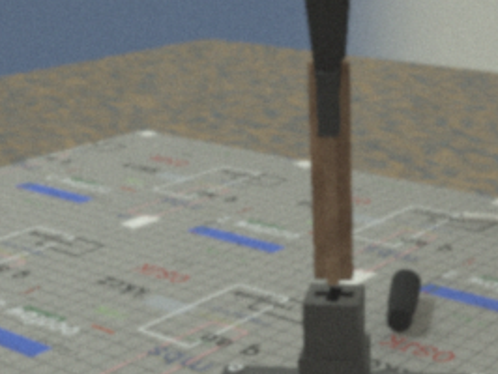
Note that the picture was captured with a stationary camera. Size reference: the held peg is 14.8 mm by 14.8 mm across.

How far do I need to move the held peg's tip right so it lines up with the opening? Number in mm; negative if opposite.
0
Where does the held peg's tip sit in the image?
[333, 278]
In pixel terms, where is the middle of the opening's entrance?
[334, 294]
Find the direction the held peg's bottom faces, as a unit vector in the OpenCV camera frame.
[0.01, 0.92, 0.39]
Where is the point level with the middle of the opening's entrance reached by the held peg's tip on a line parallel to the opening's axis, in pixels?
[334, 294]
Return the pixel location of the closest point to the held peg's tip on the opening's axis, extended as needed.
[333, 278]
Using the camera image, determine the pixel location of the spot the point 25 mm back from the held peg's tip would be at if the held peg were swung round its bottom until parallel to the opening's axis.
[332, 216]
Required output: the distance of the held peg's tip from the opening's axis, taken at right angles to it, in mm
0
